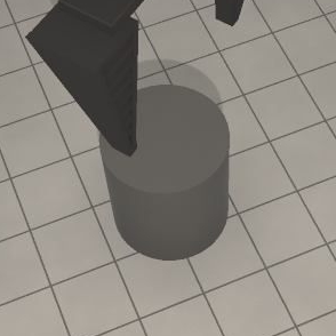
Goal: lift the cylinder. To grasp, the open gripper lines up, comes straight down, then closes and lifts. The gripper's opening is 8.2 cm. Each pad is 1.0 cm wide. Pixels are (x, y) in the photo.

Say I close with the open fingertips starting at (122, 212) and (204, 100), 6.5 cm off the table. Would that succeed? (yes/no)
yes
